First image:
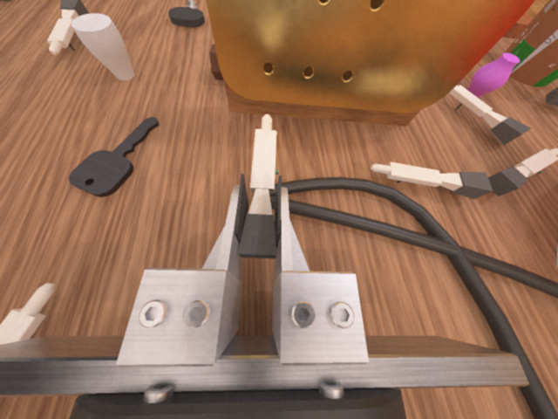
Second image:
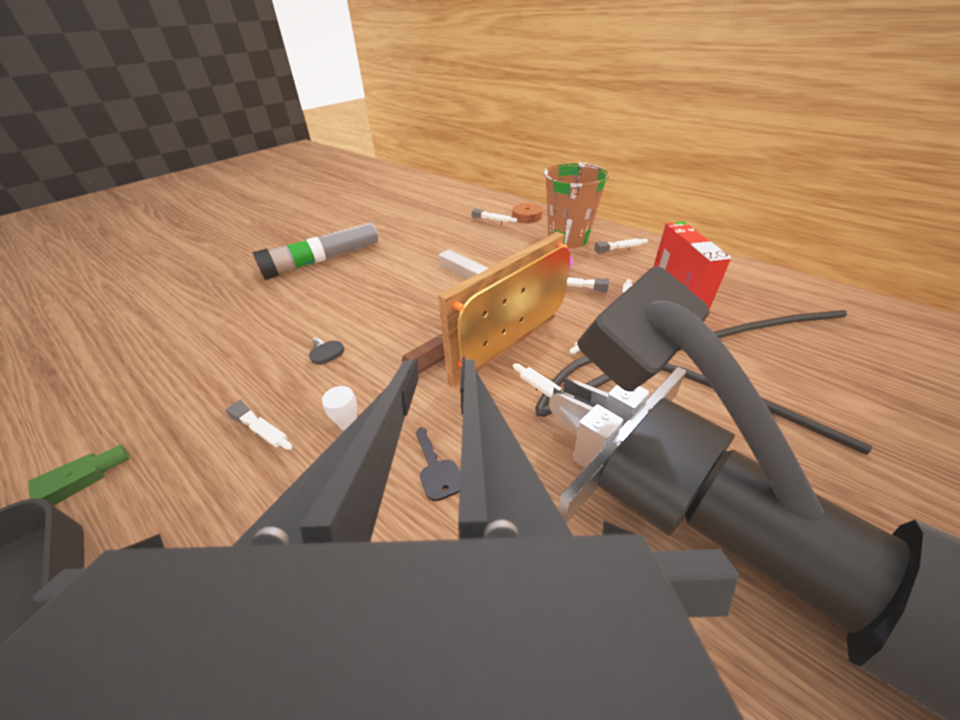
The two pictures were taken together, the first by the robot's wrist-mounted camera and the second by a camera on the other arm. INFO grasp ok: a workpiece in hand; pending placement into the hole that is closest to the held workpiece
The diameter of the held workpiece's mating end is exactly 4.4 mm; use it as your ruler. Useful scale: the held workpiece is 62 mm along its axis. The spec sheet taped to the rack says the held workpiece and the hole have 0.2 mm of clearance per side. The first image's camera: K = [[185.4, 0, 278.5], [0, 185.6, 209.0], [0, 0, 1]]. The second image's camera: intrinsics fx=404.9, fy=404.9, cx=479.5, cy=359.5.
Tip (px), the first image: [267, 116]
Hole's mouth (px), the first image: [268, 68]
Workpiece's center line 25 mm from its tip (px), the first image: [264, 163]
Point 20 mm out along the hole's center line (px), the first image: [266, 96]
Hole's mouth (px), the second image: [485, 343]
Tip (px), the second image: [514, 365]
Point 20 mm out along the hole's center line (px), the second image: [506, 356]
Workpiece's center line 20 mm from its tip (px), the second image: [536, 380]
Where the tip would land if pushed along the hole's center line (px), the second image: [486, 347]
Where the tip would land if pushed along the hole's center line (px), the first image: [269, 78]

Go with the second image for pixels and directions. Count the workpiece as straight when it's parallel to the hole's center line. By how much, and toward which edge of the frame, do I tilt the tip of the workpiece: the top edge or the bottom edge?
2° toward the bottom edge

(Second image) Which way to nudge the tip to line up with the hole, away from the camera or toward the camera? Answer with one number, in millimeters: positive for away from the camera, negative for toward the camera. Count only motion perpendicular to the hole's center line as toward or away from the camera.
-3.8

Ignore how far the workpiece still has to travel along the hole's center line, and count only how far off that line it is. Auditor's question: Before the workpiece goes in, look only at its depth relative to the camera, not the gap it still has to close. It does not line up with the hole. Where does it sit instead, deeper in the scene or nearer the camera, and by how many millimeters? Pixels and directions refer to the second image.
Deeper in the scene, 3.8 mm

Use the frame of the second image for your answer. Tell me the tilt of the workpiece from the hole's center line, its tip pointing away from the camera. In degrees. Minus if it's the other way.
-1

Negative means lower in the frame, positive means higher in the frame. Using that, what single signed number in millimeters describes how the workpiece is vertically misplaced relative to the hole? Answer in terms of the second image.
-2.3 mm

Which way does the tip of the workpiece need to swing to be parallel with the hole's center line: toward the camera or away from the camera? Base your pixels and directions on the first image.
Away

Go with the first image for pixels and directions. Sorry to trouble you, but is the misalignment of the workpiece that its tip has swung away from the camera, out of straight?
No
